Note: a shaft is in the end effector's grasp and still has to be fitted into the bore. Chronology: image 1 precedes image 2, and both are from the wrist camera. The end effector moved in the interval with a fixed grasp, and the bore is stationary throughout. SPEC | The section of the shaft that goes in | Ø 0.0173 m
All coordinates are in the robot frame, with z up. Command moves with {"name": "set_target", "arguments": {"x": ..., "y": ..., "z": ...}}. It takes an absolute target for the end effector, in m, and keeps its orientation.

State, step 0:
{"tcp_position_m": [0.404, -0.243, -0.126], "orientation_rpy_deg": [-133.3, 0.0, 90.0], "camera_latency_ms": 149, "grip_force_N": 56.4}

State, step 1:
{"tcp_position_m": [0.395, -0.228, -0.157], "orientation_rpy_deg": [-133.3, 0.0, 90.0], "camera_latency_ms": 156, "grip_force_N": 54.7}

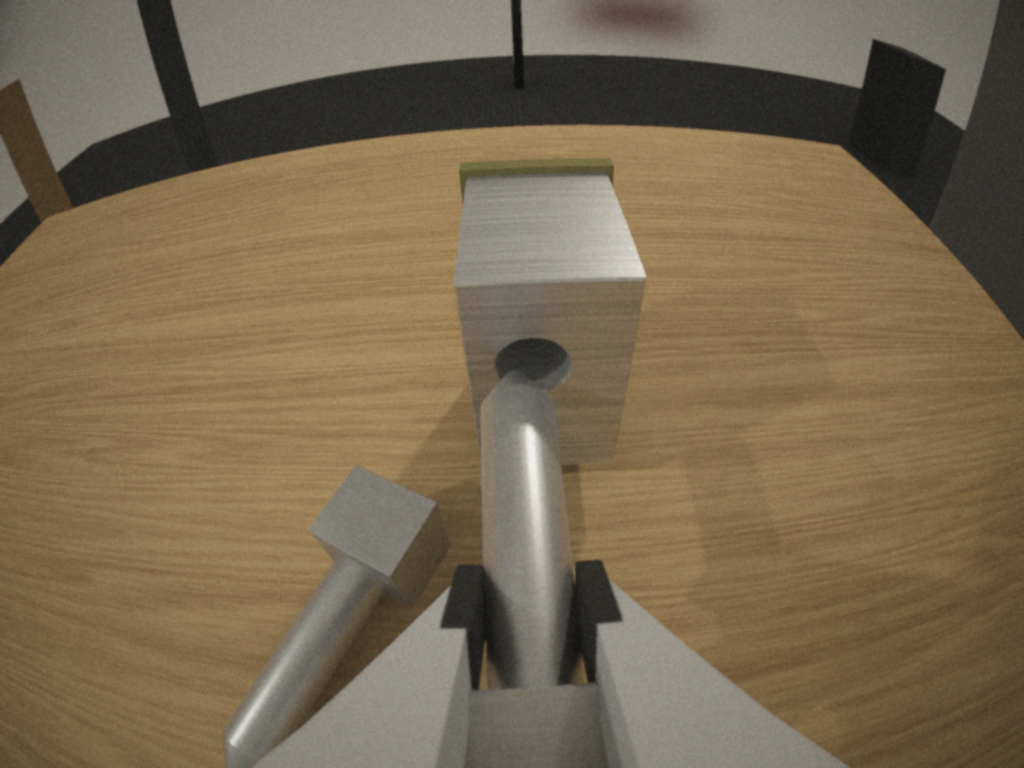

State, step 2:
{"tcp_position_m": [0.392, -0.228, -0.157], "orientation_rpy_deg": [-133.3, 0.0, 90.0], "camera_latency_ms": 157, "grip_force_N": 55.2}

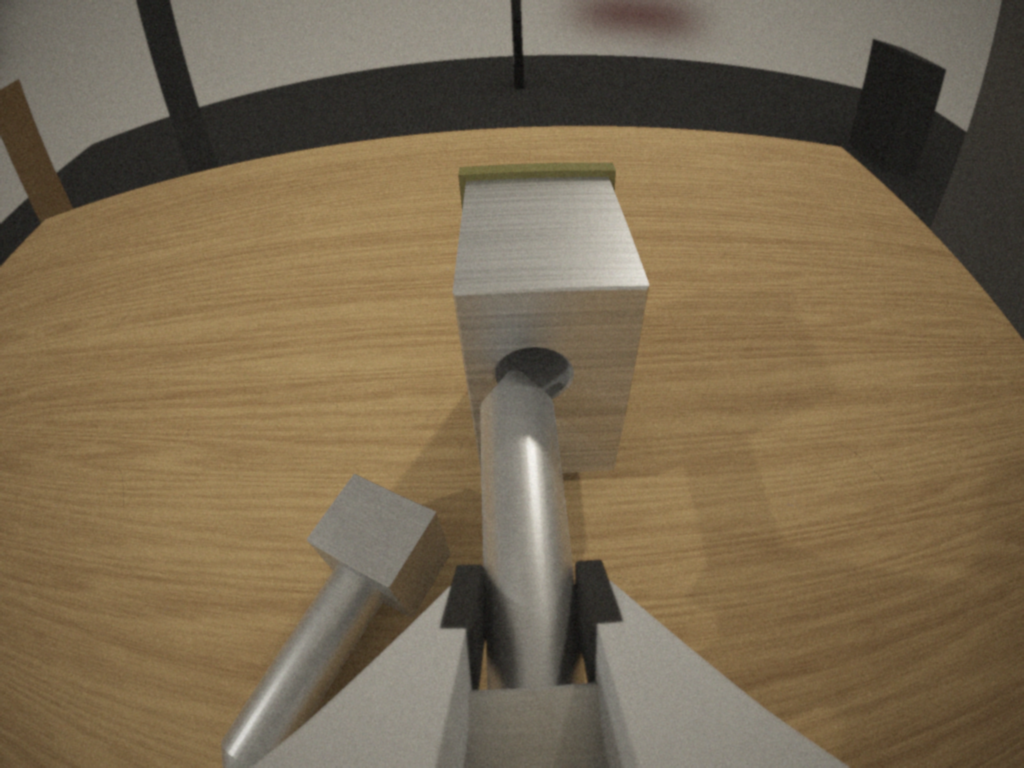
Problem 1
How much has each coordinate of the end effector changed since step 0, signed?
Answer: [-0.012, 0.015, -0.031]
